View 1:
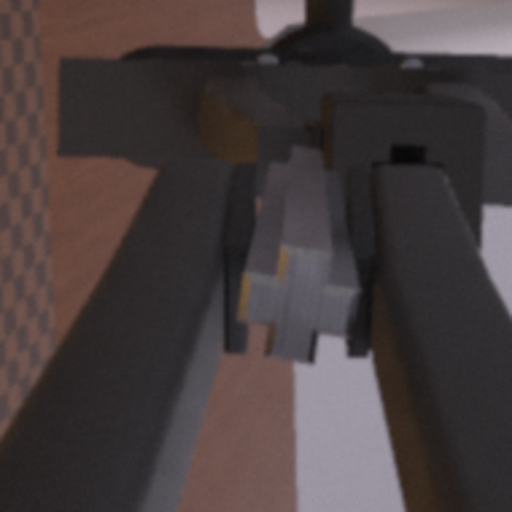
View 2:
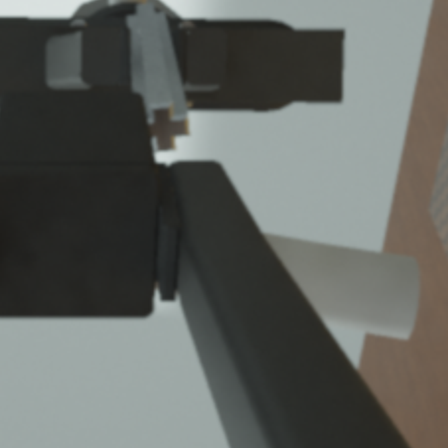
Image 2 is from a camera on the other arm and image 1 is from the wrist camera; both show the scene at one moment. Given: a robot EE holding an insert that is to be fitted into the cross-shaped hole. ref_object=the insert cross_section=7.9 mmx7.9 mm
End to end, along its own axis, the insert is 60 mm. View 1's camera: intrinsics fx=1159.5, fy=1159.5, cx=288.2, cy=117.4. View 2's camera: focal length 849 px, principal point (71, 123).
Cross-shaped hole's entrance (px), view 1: (407, 180)
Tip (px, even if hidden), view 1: (301, 180)
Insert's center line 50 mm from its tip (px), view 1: (299, 275)
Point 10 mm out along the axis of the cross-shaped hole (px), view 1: (418, 190)
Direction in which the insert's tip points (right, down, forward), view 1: [0.02, -0.09, 1.00]
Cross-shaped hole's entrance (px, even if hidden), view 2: (71, 156)
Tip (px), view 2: (163, 129)
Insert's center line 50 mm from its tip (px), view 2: (148, 34)
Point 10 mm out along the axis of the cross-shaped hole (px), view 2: (71, 126)
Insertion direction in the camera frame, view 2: [0.00, 0.40, -0.91]
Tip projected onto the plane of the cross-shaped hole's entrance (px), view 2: (168, 152)
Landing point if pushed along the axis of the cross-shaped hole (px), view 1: (299, 172)
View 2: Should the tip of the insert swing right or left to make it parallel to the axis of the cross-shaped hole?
Right
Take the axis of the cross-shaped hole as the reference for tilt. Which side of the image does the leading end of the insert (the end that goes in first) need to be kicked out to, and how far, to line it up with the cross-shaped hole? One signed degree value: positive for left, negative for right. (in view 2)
-2.1°
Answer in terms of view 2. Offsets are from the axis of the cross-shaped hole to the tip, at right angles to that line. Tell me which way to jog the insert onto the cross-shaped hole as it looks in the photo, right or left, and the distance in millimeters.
Left, 13.5 millimeters
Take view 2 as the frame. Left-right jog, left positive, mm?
13.5 mm
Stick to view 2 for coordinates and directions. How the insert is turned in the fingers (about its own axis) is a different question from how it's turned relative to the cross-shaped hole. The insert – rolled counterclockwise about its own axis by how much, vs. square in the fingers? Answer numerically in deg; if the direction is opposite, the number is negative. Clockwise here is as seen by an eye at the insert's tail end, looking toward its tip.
-7.3
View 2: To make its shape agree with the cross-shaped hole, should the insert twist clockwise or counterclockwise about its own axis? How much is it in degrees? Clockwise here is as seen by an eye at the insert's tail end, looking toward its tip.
Counterclockwise, 7.3°
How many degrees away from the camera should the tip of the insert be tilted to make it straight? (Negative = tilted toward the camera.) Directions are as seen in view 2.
1.8°
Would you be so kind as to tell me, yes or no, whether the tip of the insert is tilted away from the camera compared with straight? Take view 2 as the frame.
No
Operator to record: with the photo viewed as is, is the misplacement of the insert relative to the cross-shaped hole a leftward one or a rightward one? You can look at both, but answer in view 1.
Leftward
